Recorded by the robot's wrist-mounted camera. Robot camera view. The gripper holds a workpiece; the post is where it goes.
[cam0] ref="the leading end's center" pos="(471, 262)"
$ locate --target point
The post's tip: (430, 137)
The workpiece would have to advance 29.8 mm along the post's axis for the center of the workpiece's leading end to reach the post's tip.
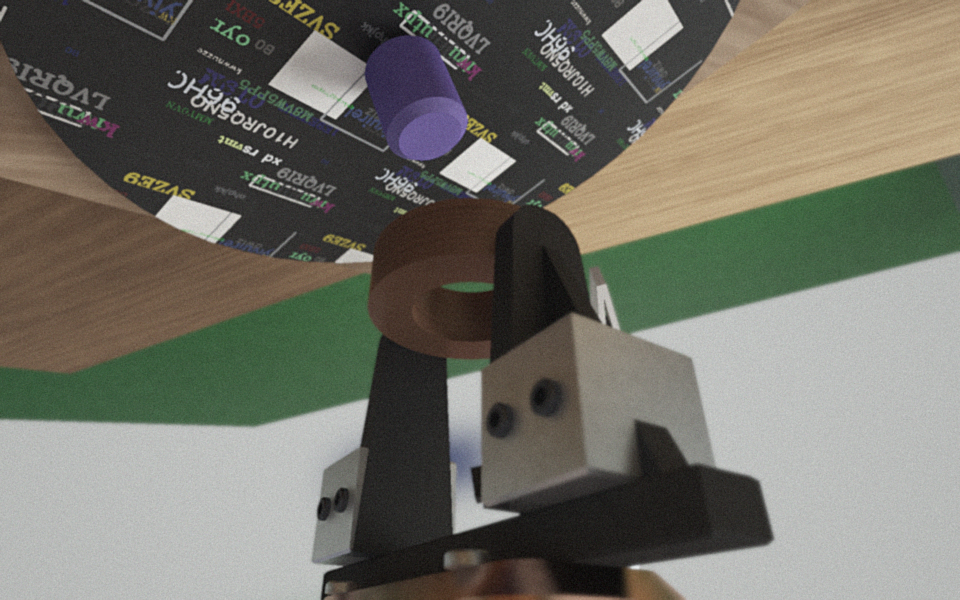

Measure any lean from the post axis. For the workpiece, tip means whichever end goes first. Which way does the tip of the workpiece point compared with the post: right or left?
Right
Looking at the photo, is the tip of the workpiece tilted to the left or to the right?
To the right.
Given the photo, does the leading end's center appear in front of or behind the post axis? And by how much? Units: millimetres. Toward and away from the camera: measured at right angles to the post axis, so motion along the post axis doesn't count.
behind, 1.3 mm
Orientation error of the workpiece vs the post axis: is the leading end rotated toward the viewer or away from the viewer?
away
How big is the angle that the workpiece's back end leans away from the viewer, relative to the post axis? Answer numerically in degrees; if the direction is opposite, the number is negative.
-10
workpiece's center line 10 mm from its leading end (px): (470, 308)
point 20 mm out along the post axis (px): (461, 214)
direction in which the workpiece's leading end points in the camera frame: [0.00, -0.85, 0.53]
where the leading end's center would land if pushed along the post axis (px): (424, 144)
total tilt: 20 deg
